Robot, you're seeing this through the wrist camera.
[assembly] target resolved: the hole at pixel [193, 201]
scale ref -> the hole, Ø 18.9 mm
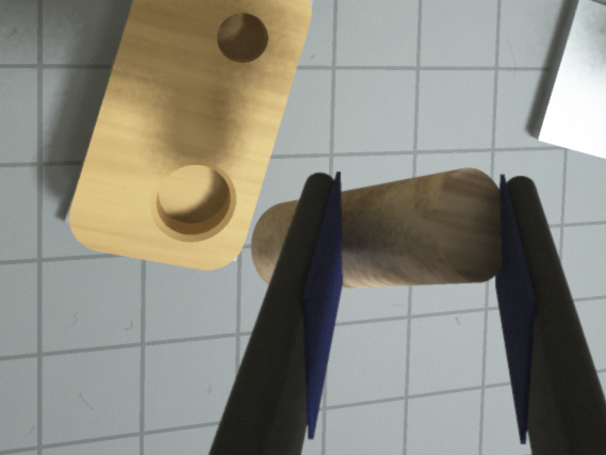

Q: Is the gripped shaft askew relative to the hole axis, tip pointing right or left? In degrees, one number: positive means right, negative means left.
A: -31

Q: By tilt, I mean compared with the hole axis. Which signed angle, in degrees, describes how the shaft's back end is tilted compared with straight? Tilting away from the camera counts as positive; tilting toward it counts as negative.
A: -16°

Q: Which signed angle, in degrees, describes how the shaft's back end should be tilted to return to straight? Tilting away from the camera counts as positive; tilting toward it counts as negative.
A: +16°

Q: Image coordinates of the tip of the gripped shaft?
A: (288, 245)

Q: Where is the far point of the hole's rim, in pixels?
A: (200, 235)

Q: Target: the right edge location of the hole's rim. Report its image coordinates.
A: (230, 193)

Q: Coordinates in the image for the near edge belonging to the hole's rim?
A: (187, 167)

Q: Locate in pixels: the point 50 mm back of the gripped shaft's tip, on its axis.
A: (458, 225)

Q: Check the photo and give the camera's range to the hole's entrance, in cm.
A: 19.9 cm

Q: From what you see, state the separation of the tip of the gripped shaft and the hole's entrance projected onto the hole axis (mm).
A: 41.2 mm

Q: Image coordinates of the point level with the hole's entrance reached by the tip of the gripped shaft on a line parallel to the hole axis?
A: (269, 193)

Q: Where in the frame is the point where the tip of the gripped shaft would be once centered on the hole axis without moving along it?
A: (193, 257)

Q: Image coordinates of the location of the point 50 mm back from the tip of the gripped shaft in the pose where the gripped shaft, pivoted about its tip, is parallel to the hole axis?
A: (330, 360)
